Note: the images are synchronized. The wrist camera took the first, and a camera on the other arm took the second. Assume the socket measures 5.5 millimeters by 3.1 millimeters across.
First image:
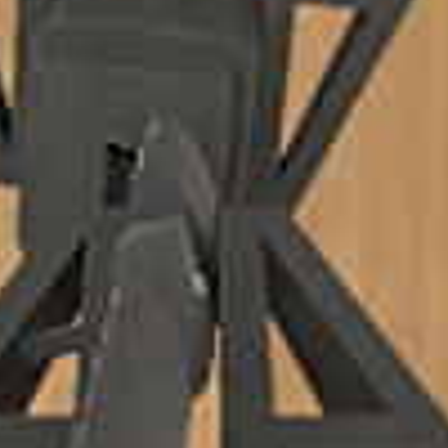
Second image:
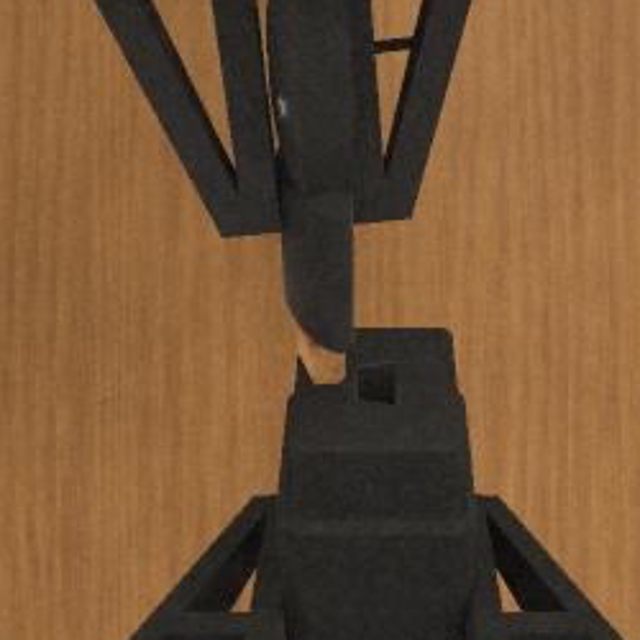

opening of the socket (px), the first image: [125, 183]
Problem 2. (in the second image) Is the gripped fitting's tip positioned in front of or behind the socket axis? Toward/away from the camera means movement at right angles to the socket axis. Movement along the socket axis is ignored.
in front
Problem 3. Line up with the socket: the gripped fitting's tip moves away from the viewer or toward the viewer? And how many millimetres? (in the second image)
1.6 mm away
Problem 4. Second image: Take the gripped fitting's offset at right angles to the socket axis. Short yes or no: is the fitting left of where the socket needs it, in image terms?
Yes
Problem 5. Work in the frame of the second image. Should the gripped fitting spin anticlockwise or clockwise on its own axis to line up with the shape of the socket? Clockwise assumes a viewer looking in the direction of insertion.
clockwise
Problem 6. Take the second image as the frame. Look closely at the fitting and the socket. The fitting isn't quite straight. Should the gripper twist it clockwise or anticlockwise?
clockwise
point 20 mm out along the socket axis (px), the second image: [376, 152]
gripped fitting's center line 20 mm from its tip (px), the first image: [168, 283]
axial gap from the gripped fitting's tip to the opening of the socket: 2.3 mm
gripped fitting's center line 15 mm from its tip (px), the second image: [314, 200]
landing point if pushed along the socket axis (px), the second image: [321, 395]
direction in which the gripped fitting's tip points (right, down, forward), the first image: [0.07, -0.19, 0.98]
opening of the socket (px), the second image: [376, 381]
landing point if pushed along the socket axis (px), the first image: [191, 165]
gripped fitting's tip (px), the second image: [320, 373]
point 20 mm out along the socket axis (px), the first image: [92, 291]
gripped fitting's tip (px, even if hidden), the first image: [189, 175]
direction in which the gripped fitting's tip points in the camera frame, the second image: [0.00, 0.78, 0.62]
